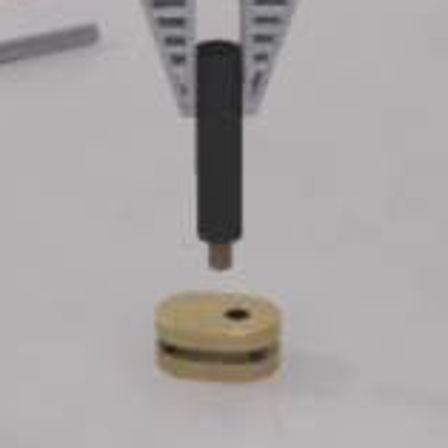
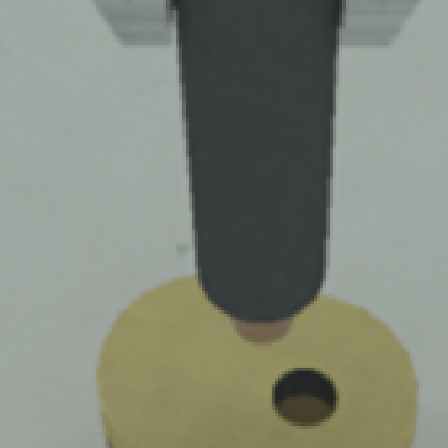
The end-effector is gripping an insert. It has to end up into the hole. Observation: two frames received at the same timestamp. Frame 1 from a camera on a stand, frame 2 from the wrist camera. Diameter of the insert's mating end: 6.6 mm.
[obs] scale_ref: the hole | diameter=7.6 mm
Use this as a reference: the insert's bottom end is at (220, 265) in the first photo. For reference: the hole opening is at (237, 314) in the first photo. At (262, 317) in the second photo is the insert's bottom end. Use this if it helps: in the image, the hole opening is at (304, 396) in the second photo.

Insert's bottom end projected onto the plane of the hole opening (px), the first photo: (220, 315)
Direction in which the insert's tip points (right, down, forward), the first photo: [0.00, 0.85, 0.52]
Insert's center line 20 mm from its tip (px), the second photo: (260, 209)
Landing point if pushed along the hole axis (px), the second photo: (262, 396)
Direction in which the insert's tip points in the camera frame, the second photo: [0.01, 0.64, 0.76]
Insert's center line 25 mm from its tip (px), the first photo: (219, 186)
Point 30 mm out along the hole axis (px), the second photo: (312, 233)

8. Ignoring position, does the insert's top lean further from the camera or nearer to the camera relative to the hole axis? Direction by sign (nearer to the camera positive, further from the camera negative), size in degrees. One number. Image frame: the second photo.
4.2

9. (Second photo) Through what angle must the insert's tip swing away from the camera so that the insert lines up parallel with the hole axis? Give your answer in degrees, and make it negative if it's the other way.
-4.2

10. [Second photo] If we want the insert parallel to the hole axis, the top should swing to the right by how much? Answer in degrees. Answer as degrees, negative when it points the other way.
0.5
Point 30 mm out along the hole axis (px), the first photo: (237, 218)

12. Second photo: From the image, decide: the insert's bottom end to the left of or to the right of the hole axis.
Left

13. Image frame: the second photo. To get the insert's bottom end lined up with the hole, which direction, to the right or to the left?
Right
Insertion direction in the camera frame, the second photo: [0.00, 0.70, 0.71]
